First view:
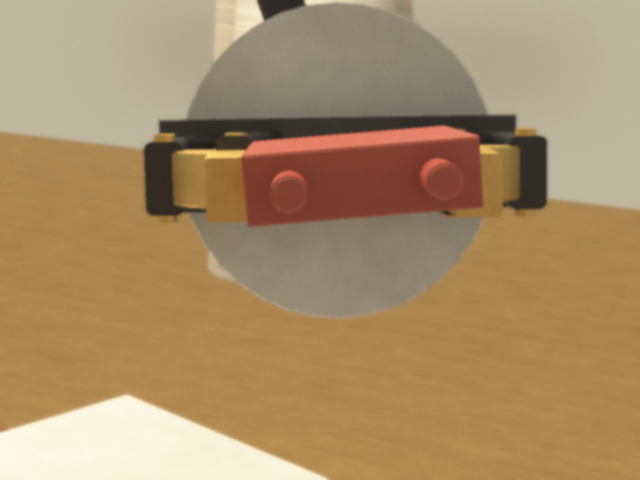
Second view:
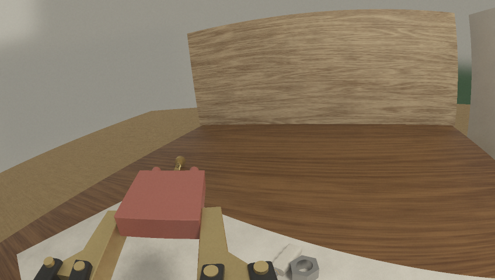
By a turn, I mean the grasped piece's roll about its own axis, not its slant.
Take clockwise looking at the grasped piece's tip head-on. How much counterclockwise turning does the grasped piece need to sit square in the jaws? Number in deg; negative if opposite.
-3.8
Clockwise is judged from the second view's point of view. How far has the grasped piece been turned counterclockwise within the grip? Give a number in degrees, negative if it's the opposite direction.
-3.8
